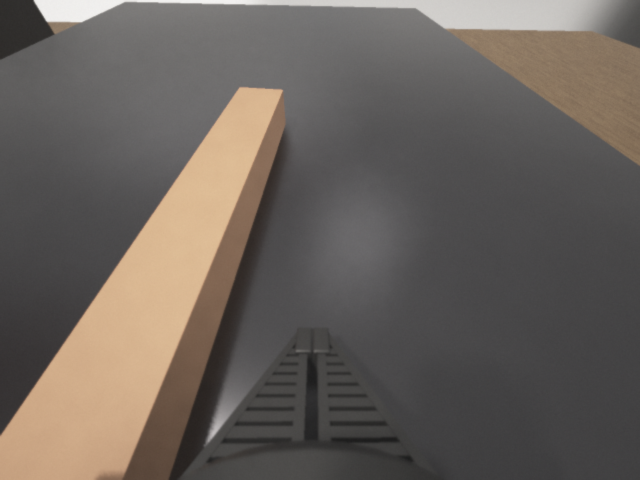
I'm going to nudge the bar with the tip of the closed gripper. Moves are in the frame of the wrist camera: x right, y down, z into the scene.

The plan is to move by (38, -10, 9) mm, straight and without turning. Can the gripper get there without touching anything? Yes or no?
Yes
